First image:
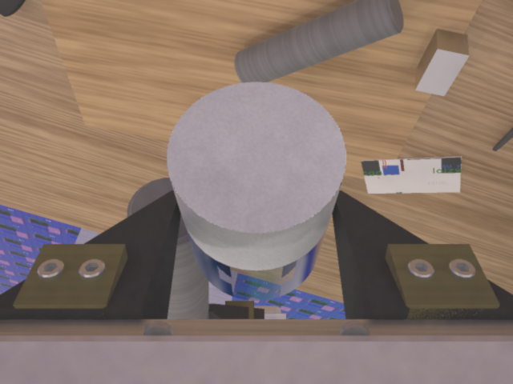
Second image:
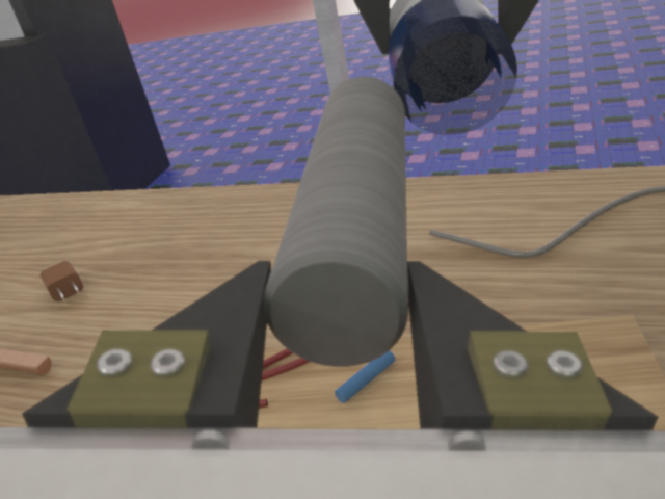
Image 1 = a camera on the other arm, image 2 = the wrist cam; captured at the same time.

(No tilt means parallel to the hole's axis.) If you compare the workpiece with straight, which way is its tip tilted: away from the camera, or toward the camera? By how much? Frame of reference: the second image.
Away from the camera, 6 degrees

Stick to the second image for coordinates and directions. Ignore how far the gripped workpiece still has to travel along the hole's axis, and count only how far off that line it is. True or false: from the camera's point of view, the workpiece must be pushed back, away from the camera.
False

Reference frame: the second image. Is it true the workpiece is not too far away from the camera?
No

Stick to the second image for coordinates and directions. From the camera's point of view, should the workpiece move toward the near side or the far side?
Toward the near side.

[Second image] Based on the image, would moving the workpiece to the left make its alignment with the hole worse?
Yes

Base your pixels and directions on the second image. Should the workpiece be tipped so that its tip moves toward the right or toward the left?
Its tip should move toward the left.

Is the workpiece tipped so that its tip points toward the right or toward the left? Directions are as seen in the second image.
Its tip points toward the right.

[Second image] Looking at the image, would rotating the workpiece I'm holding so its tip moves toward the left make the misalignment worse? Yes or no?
No
